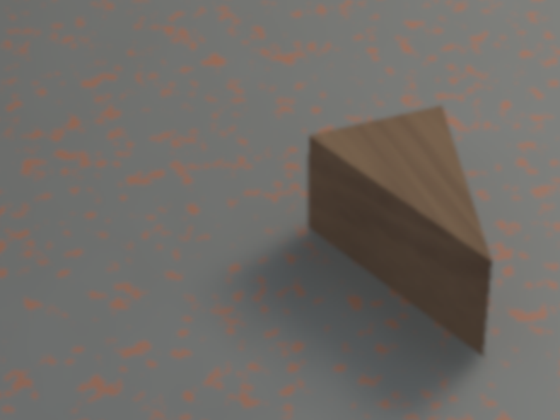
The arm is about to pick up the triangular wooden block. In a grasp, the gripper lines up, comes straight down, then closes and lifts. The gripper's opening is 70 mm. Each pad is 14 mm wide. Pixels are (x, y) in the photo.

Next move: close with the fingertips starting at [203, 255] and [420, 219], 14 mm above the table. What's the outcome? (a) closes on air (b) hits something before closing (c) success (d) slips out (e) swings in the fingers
b
